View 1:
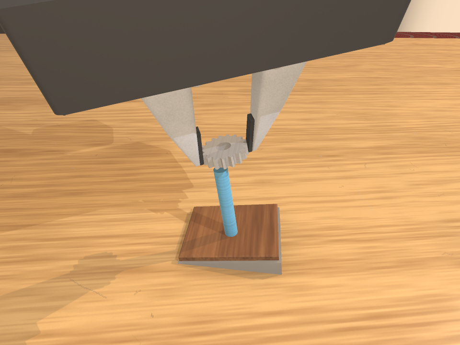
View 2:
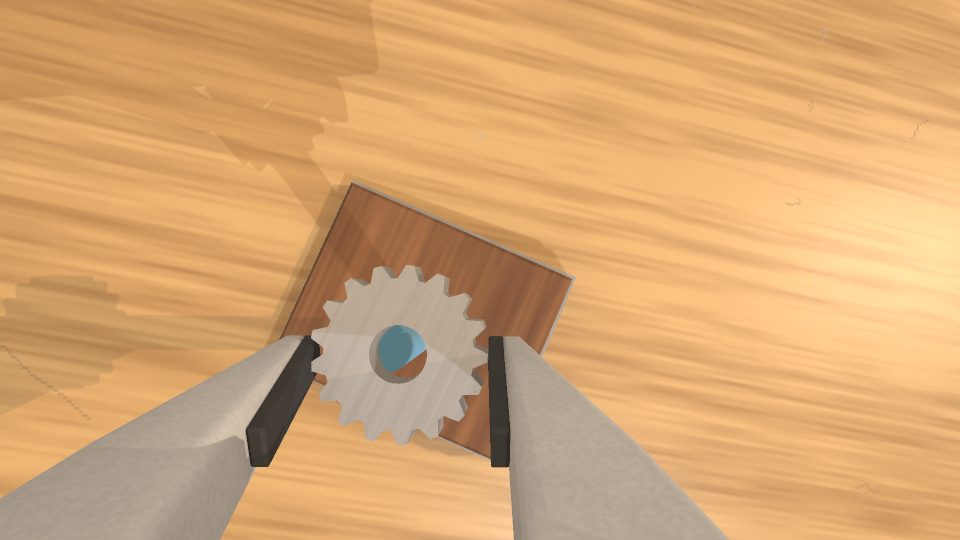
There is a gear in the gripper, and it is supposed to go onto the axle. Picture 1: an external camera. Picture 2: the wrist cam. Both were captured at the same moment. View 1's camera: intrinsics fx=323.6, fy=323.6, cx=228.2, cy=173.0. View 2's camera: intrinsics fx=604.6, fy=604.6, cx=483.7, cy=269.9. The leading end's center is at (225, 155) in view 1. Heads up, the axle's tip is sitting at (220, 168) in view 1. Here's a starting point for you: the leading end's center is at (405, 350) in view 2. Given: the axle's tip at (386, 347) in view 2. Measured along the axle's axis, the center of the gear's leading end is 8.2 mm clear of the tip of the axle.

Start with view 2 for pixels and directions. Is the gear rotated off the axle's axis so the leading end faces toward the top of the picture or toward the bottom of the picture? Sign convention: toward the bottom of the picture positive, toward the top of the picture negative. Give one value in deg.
-2
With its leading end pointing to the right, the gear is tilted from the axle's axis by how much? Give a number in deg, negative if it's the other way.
3
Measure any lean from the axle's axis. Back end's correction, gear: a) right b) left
a
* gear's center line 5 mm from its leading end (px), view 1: (224, 149)
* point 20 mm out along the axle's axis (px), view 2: (367, 355)
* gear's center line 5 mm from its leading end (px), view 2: (400, 353)
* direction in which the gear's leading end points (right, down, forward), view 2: [0.05, 0.04, 1.00]
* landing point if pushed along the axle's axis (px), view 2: (411, 347)
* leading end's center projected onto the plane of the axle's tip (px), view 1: (227, 167)
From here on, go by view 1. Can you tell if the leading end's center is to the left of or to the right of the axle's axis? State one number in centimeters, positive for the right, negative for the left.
0.4
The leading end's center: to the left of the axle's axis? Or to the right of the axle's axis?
right
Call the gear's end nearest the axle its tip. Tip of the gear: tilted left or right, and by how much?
Right by 3°
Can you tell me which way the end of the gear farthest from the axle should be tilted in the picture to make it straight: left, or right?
Right
